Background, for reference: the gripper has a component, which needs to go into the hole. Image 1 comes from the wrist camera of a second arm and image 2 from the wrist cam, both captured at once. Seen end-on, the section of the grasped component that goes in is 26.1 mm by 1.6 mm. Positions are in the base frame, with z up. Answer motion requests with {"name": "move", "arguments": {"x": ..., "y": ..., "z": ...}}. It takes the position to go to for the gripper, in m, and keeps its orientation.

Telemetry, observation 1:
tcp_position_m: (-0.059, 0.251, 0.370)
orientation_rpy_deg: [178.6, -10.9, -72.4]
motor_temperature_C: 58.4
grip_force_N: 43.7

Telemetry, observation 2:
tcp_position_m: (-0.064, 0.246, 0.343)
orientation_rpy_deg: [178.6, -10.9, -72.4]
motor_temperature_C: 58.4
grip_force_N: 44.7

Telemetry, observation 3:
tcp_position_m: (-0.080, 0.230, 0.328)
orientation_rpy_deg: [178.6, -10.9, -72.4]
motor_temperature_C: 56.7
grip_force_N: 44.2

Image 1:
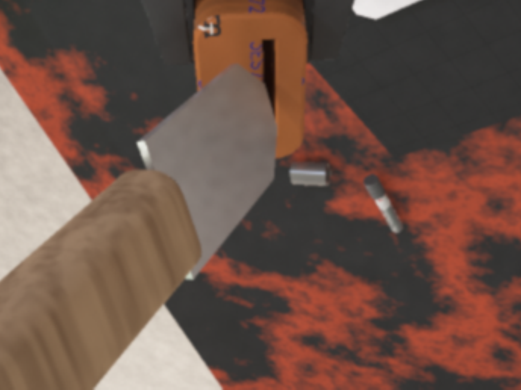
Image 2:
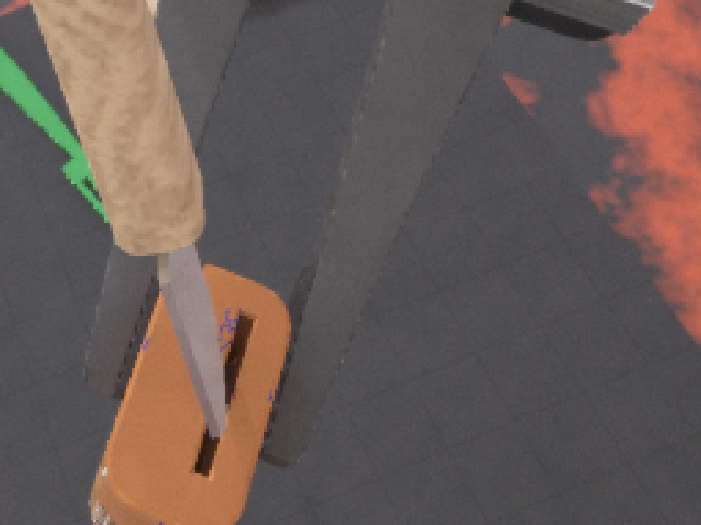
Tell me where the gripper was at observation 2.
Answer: (-0.064, 0.246, 0.343)
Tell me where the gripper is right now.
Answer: (-0.080, 0.230, 0.328)
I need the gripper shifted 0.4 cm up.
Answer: {"name": "move", "arguments": {"x": -0.080, "y": 0.230, "z": 0.332}}
